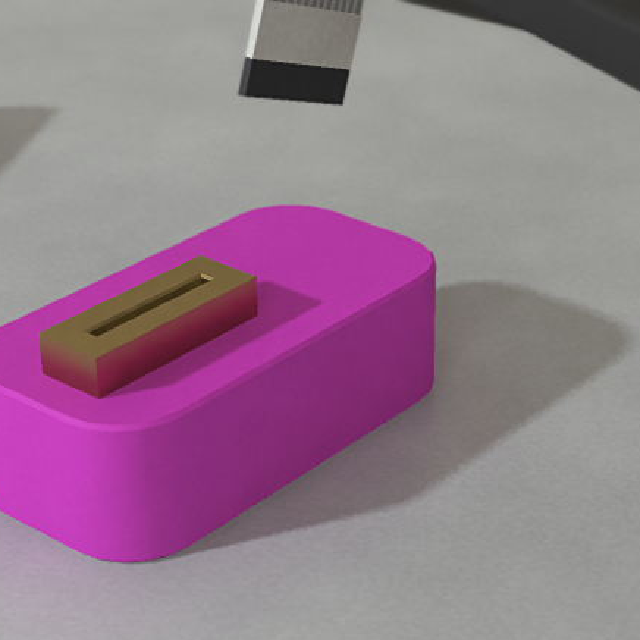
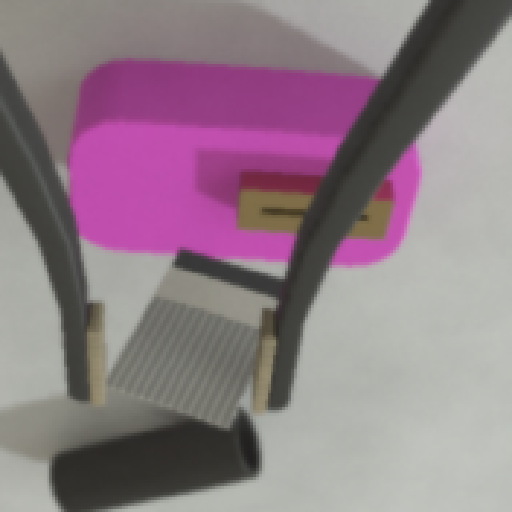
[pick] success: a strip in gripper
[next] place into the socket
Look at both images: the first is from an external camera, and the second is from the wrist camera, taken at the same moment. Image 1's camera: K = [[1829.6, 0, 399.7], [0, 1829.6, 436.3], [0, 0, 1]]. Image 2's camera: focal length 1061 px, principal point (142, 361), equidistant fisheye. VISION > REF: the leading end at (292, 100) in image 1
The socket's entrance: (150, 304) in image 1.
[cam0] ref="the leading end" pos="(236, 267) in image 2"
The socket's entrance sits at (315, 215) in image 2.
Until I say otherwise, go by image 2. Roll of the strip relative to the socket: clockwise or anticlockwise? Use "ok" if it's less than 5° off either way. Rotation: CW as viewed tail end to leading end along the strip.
ok
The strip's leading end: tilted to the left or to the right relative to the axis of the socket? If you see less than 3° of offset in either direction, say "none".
Right
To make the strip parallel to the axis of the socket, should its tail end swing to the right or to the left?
Right
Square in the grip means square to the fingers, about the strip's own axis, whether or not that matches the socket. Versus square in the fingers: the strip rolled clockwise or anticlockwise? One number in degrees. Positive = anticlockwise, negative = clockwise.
0
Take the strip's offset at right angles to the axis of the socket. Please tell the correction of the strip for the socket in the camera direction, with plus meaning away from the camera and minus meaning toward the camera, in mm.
+11.4 mm
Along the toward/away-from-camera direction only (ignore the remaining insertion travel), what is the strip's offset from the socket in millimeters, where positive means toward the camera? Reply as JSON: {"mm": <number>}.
{"mm": 11.4}
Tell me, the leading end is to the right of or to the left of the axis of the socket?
Left
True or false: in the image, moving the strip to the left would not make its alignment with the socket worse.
False
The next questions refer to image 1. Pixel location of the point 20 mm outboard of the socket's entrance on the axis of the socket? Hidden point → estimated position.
(138, 134)
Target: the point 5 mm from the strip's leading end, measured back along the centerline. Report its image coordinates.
(301, 53)
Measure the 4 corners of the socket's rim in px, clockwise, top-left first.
(87, 330), (200, 274), (210, 278), (96, 335)
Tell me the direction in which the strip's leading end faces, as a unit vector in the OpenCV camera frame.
[-0.22, 0.94, 0.26]
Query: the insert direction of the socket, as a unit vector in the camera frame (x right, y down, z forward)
[-0.01, 0.86, 0.52]
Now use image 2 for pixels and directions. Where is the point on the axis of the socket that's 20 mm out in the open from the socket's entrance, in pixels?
(321, 307)
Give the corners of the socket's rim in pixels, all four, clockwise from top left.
(261, 208), (368, 216), (367, 223), (260, 215)
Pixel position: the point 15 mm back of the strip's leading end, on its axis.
(198, 341)
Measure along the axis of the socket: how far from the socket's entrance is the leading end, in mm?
22.1 mm
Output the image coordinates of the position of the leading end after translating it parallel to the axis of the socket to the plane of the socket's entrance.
(236, 165)
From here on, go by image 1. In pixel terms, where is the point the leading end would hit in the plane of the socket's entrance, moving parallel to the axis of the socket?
(296, 285)
